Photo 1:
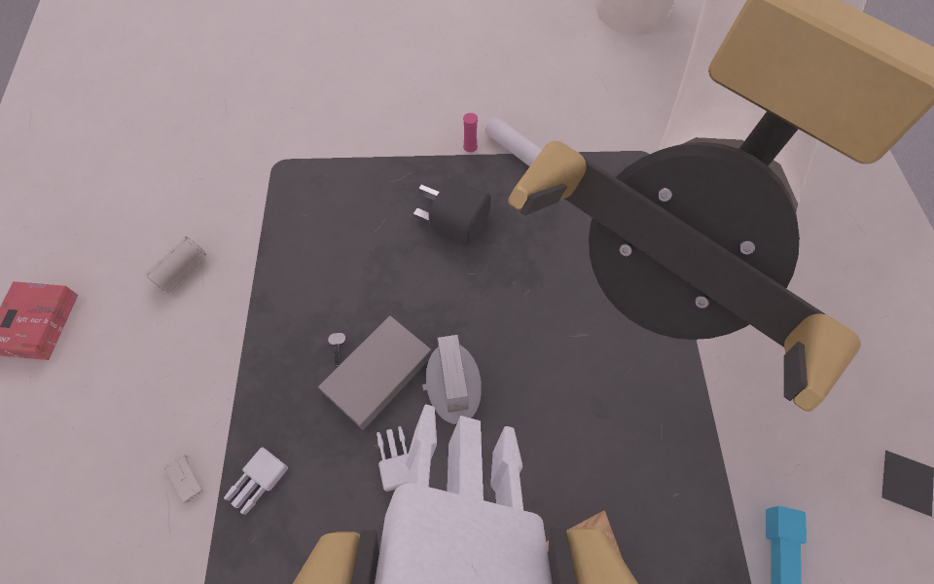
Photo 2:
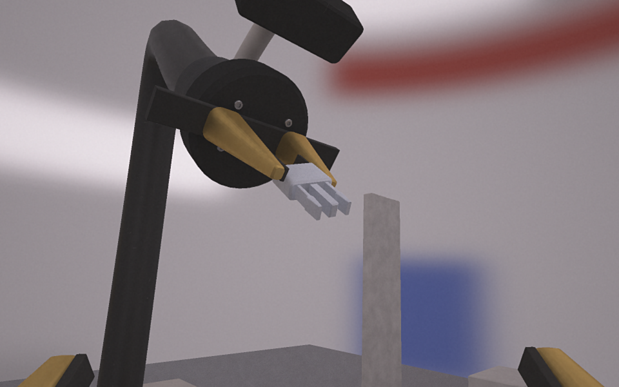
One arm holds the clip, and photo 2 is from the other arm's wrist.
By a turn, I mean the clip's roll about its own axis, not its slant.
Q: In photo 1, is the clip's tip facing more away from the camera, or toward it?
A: away

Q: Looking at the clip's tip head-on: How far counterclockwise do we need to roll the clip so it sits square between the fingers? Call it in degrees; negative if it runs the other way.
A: -19

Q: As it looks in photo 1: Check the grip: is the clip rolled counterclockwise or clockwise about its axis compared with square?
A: clockwise
